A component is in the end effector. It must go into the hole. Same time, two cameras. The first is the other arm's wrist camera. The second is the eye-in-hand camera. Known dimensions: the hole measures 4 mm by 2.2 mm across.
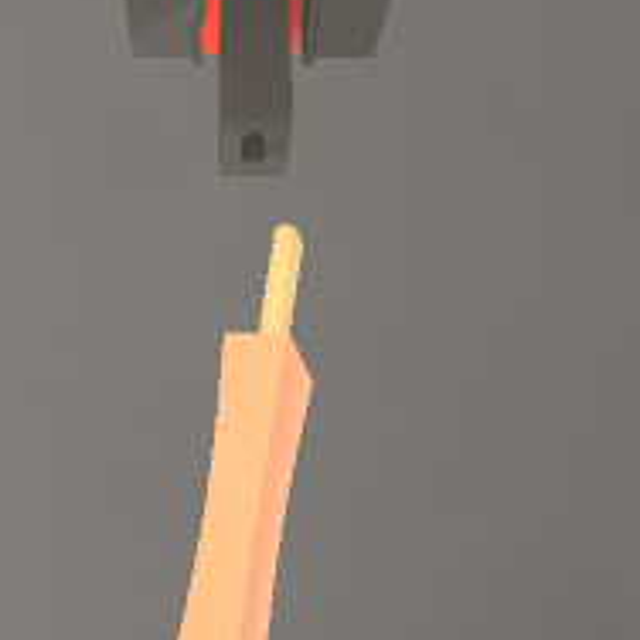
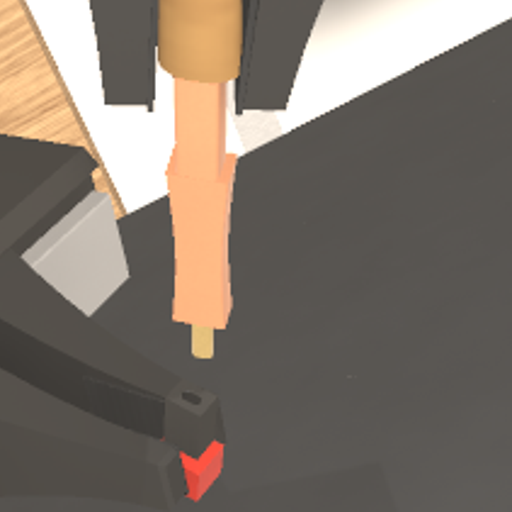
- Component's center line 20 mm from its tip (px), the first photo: [253, 458]
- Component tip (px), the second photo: [202, 353]
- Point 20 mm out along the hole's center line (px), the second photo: [196, 311]
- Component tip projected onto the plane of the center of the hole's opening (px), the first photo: [287, 149]
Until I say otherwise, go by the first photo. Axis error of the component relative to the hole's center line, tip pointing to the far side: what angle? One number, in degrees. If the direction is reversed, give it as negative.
-1.2
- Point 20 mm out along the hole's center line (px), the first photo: [258, 362]
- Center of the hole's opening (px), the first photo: [254, 148]
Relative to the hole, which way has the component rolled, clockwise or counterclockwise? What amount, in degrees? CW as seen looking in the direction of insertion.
Hard to tell from this view: probably between 6.0 deg counterclockwise and 35.0 deg counterclockwise. A closer look or another angle would help.
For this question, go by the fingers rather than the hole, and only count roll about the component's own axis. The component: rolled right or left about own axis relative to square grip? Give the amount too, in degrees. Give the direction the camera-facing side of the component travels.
Hard to tell from this view: somewhere between 7.0 deg left and 22.0 deg right. I'd look again from closer, or from another side.
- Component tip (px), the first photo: [289, 236]
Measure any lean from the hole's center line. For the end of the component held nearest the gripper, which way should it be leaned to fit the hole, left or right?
right
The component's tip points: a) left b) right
b
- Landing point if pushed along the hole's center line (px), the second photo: [200, 387]
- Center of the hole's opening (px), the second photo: [191, 397]
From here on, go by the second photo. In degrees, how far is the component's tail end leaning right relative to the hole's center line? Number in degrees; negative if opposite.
-2.8
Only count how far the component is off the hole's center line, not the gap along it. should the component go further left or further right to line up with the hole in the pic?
further left
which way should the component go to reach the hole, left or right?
left
